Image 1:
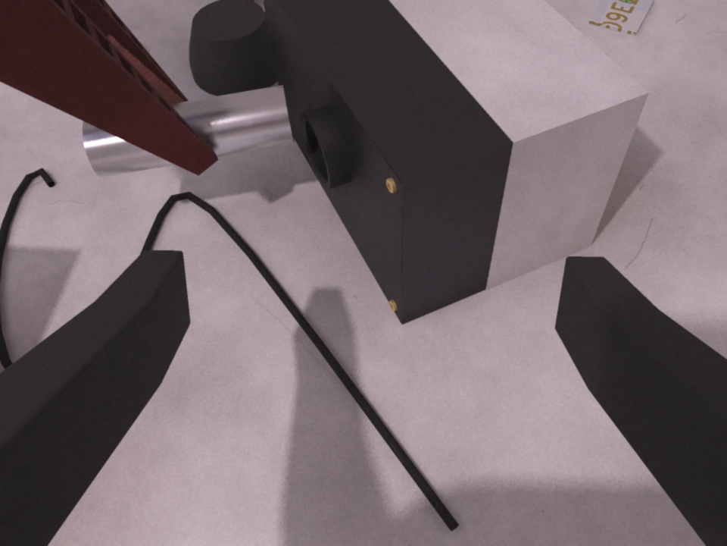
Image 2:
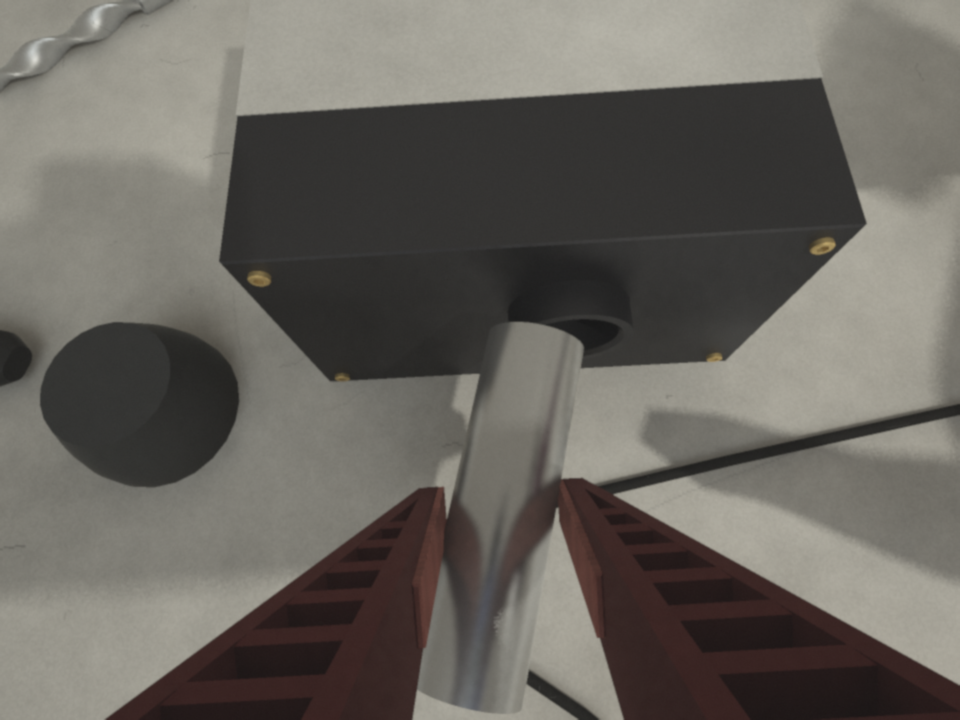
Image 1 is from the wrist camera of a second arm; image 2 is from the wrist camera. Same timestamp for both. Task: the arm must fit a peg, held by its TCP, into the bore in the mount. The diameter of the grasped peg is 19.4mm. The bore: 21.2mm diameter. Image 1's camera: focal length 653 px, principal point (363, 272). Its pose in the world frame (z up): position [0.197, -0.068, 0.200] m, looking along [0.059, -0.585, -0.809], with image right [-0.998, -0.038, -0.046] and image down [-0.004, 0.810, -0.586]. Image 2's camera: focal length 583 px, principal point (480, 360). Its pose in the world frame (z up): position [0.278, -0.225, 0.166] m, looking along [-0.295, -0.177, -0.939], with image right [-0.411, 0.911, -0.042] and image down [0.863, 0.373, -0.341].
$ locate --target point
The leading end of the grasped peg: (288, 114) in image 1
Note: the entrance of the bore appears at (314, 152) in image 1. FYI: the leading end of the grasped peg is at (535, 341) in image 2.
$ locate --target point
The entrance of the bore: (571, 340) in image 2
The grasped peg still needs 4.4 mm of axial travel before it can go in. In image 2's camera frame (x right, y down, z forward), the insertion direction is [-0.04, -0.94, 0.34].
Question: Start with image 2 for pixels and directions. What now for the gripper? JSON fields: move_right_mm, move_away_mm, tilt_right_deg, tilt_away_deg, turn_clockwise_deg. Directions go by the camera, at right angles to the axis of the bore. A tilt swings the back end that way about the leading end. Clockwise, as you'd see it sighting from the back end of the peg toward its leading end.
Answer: {"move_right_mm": 7.4, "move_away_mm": 12.3, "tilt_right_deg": 15, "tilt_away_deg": 0, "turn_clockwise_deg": 0}
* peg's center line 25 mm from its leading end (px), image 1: (214, 127)
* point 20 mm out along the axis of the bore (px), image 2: (580, 427)
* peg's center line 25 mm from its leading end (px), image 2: (511, 462)
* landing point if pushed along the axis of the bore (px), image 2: (534, 321)
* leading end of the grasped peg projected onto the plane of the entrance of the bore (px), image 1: (301, 110)
